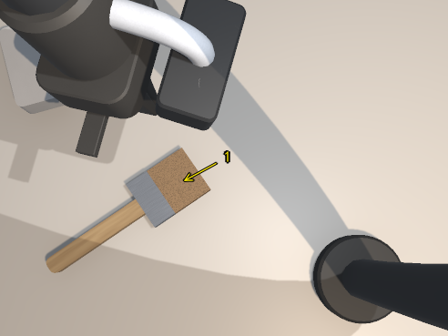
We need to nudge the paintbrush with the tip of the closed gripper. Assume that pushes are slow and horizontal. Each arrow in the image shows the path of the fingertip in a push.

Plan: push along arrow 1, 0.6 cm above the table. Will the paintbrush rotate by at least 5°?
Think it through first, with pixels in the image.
The push goes from [216, 163] to [184, 180].
In the image, it goes mostly left.
The center of mass is at [141, 206].
The push's line passes through the center of mass.
Pushing left, through the center of mass, slides it with almost no turn.
Answer: No.
